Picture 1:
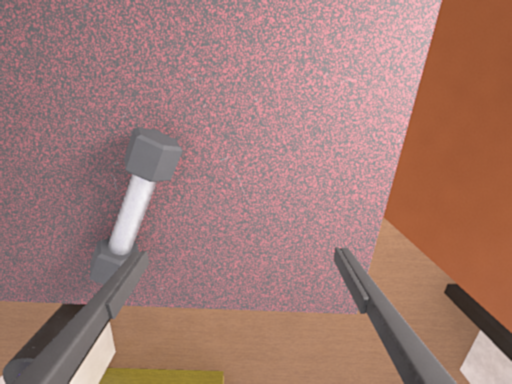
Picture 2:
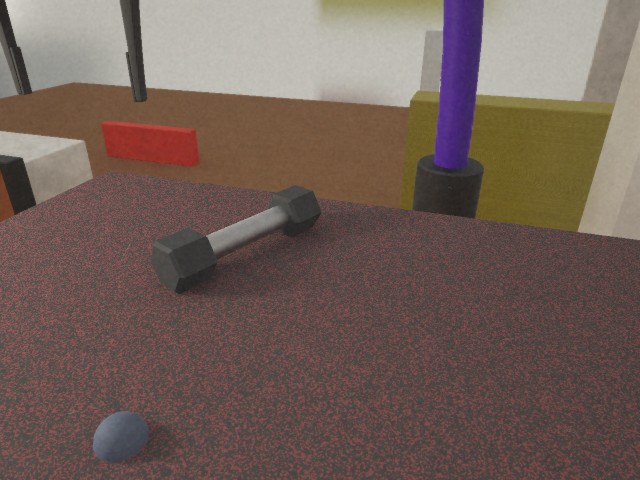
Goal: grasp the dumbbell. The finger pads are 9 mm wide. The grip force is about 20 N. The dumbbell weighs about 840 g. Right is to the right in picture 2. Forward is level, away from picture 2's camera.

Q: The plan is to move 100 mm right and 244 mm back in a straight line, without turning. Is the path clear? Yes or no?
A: Yes
